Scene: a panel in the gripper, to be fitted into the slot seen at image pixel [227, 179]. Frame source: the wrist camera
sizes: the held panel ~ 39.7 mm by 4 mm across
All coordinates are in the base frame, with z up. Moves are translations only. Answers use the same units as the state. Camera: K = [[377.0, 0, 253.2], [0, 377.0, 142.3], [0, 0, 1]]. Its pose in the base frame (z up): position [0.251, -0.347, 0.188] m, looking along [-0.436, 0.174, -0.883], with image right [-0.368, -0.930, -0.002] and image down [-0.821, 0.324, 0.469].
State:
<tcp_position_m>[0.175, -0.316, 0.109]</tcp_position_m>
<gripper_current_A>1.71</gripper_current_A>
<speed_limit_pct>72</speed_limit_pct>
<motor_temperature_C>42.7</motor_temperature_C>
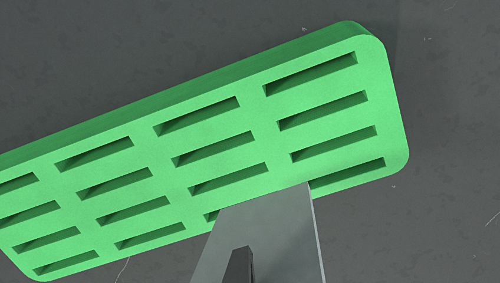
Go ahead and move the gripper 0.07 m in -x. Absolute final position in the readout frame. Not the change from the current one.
[0.105, -0.316, 0.109]

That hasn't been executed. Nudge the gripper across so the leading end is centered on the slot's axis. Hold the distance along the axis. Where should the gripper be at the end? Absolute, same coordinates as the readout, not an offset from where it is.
[0.175, -0.297, 0.109]
